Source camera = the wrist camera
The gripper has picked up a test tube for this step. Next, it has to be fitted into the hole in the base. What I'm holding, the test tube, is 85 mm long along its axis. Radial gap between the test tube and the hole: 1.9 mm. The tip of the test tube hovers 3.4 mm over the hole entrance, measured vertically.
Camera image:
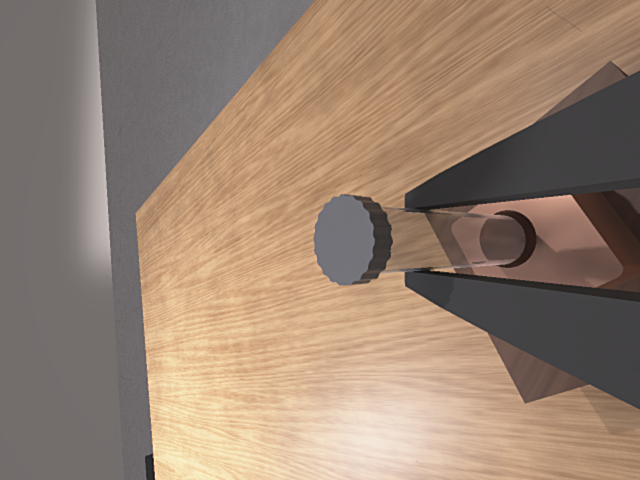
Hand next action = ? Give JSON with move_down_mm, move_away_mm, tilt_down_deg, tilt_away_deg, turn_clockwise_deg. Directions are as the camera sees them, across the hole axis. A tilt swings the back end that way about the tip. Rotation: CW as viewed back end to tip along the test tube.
{"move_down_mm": -0.4, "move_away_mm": -0.2, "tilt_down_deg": 0, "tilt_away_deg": 0, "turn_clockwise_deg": 0}
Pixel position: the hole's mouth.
(506, 239)
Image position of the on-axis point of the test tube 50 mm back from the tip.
(423, 239)
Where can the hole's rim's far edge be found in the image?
(479, 239)
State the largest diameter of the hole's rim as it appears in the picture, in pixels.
58 px
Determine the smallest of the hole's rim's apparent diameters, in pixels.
57 px
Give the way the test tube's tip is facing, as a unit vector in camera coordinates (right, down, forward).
[0.78, 0.00, 0.63]
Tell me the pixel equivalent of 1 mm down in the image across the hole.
2.5
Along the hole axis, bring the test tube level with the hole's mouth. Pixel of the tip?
(505, 239)
